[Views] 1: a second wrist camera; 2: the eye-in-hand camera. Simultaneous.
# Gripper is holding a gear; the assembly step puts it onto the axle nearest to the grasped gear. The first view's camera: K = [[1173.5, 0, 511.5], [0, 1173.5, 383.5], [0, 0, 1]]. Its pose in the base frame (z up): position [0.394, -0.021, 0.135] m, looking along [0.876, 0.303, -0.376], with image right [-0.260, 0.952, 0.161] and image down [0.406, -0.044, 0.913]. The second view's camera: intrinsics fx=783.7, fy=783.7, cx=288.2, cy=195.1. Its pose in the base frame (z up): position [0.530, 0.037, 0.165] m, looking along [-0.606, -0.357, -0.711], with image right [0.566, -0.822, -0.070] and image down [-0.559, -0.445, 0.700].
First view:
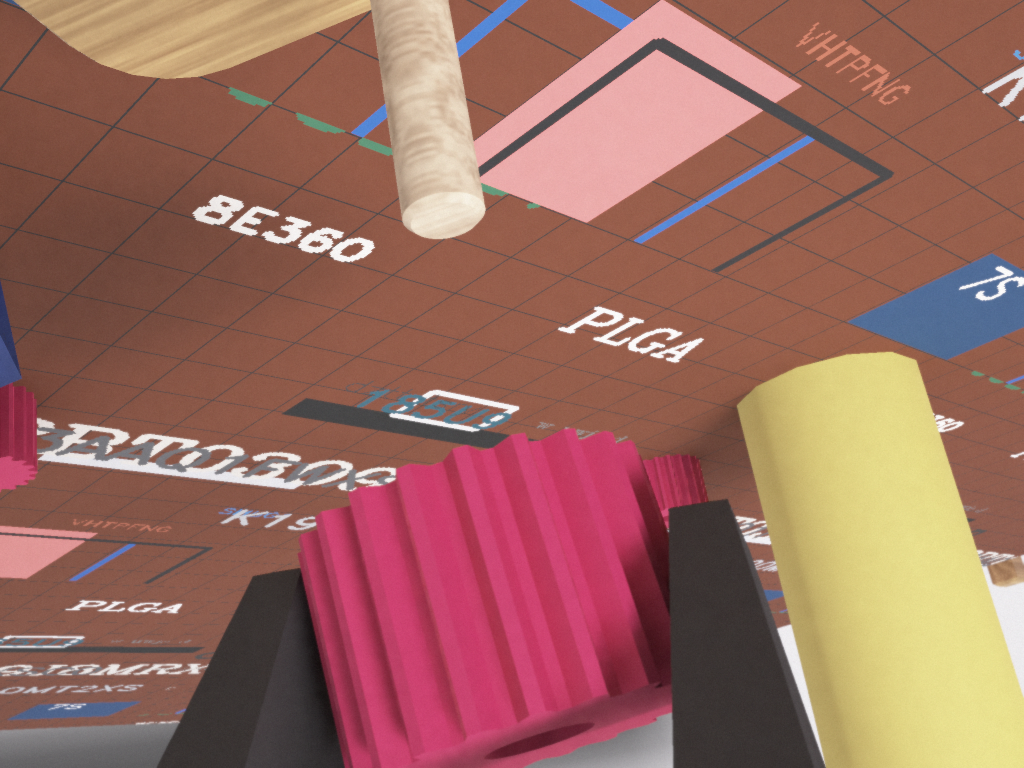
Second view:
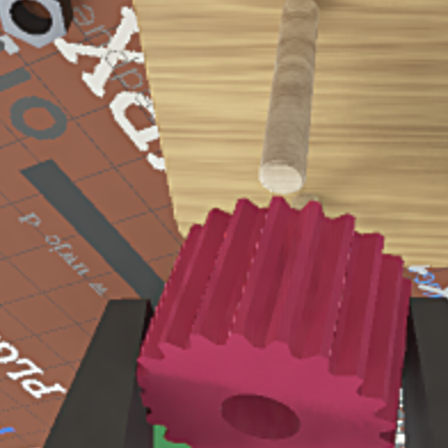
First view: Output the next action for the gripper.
Tilt the gear's rear end 7° left, pivoting on its leading end. Shift the gear 1 mm right and 5 mm toward the camera. Then guide it straight on.
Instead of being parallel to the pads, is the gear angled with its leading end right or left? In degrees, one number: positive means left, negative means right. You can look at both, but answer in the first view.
+12
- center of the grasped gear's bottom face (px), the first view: [472, 509]
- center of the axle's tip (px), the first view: [445, 221]
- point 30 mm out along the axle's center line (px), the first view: [508, 614]
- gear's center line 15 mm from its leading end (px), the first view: [531, 712]
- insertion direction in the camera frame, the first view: [-0.16, -0.91, 0.38]
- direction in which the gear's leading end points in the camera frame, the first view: [-0.28, -0.87, 0.40]
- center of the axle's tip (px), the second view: [282, 179]
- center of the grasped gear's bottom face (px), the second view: [294, 281]
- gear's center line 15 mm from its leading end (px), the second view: [264, 399]
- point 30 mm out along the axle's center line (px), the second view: [260, 374]
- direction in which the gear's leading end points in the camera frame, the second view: [0.19, -0.68, 0.71]
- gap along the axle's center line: 21 mm
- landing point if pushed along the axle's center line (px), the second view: [304, 154]
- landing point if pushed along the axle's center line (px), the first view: [433, 258]
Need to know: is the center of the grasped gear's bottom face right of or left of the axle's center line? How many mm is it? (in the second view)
right, 3 mm
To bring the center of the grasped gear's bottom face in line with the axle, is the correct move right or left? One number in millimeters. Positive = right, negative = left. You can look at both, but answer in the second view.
-3
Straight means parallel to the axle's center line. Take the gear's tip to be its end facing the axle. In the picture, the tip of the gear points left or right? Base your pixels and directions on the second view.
right
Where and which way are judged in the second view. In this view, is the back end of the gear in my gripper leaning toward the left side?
Yes
